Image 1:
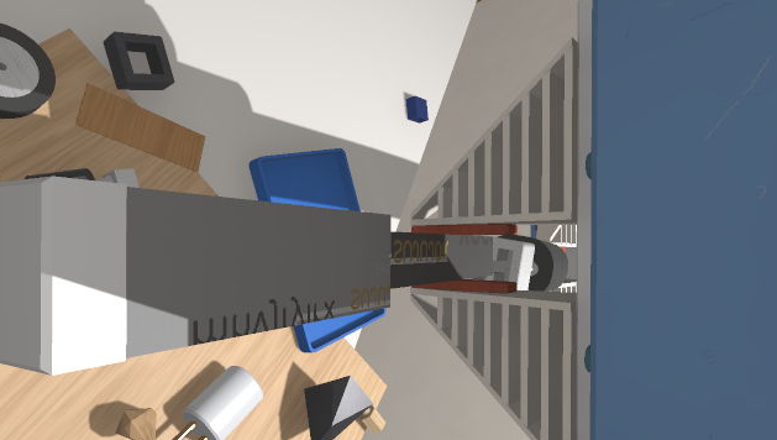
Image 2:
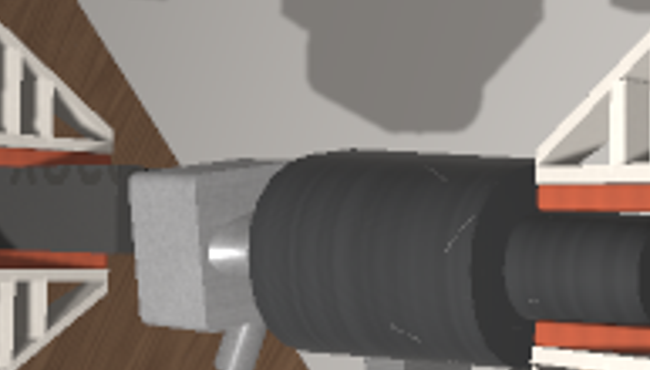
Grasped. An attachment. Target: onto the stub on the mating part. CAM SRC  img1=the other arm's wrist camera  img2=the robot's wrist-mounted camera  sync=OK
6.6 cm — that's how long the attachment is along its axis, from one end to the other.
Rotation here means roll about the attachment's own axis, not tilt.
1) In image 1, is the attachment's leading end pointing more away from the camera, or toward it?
toward
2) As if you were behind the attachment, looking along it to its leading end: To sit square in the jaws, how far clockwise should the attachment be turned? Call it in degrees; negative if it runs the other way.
9
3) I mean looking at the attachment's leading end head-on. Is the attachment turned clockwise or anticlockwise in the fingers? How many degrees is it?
9 degrees clockwise
